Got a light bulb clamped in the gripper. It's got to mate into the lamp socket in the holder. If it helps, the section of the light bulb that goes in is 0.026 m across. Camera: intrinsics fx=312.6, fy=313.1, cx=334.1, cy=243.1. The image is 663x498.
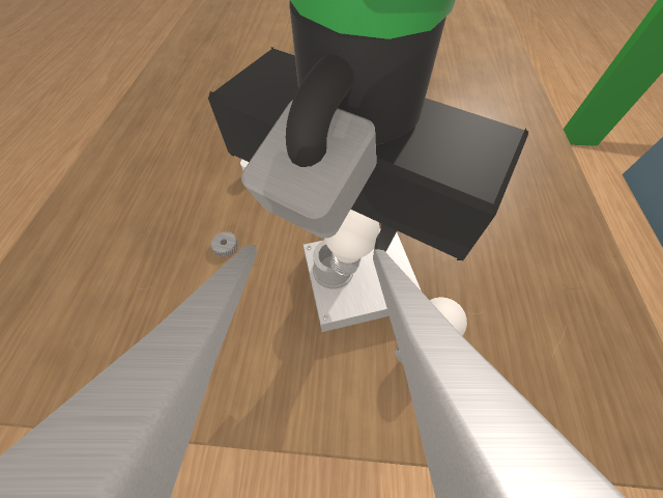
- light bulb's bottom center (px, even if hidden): (344, 263)
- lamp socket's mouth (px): (333, 255)
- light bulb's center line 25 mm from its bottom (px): (347, 249)
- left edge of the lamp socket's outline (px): (318, 254)
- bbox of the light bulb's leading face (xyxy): [331, 251, 357, 275]
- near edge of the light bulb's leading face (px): (344, 275)
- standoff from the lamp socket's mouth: 4.5 mm
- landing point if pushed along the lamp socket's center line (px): (344, 265)
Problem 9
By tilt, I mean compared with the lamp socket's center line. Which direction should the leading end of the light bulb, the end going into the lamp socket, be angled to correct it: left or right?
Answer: right
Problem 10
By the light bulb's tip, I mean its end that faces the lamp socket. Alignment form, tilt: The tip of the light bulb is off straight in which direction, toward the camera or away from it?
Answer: The tip is off straight by 2° away from the camera.
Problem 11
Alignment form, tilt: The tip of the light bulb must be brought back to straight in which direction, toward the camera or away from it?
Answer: The tip must be brought back 2° toward the camera.
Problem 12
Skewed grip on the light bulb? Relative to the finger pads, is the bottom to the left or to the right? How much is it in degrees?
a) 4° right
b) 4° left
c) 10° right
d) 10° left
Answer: b
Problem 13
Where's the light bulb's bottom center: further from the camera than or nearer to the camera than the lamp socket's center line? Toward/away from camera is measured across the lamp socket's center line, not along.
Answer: nearer
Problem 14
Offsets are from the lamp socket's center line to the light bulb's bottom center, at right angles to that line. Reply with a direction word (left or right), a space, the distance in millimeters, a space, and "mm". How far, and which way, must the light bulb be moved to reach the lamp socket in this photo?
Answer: left 11.0 mm
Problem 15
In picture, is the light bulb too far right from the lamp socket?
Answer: Yes
